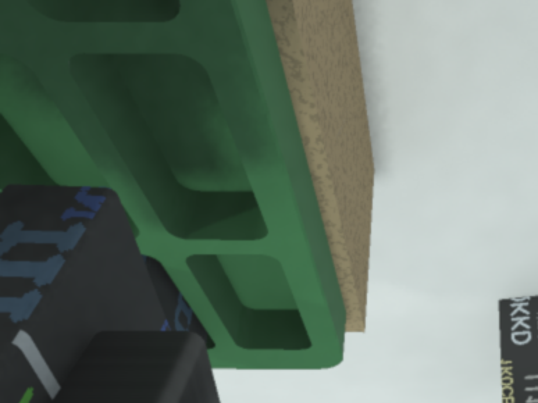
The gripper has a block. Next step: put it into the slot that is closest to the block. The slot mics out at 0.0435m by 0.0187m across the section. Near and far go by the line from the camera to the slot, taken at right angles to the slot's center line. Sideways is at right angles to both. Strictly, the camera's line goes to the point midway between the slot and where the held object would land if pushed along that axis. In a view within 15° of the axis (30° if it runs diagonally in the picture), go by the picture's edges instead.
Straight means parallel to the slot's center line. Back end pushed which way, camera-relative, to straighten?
Away from the camera.

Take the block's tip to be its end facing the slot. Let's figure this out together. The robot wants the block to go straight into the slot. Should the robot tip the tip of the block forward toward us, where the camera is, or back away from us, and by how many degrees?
Forward toward us, 15.0 degrees.

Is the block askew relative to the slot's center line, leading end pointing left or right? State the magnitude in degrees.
right, 9.8°

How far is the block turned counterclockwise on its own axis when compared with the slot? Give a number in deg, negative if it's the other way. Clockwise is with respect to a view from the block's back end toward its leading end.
0.0
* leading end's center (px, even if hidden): (111, 299)
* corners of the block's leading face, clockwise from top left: (7, 184), (114, 188), (191, 386), (110, 383)
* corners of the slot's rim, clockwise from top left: (57, 53), (200, 53), (272, 240), (171, 239)
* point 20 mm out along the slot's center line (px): (160, 270)
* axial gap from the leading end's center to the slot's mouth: 25 mm
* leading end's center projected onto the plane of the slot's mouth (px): (145, 160)
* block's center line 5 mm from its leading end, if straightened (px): (104, 330)
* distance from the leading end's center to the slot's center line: 6 mm
